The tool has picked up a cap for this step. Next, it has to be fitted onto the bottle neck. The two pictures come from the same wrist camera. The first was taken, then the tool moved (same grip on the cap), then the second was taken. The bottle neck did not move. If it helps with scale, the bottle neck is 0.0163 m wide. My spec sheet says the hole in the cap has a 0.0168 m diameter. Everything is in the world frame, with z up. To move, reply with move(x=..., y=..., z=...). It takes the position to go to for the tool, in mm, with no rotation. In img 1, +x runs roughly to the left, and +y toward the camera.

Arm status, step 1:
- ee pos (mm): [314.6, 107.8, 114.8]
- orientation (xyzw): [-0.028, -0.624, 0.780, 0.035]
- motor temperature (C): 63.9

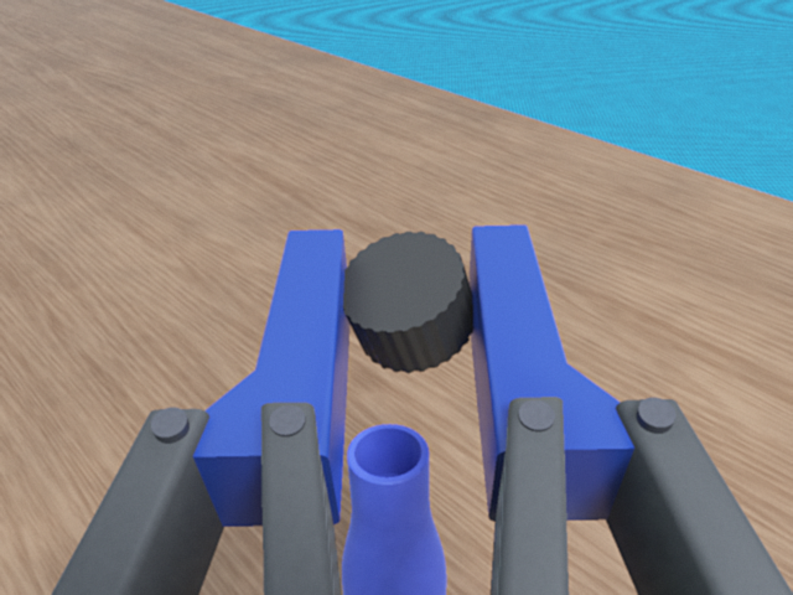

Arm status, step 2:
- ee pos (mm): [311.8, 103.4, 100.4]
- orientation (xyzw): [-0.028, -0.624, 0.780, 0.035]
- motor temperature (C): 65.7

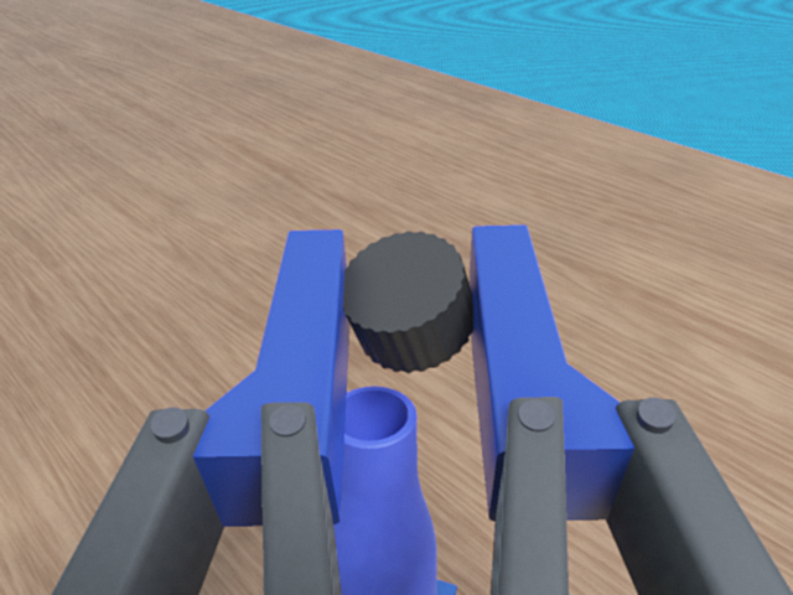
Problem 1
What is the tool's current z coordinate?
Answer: 100.4 mm
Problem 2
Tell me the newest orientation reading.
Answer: [-0.028, -0.624, 0.780, 0.035]
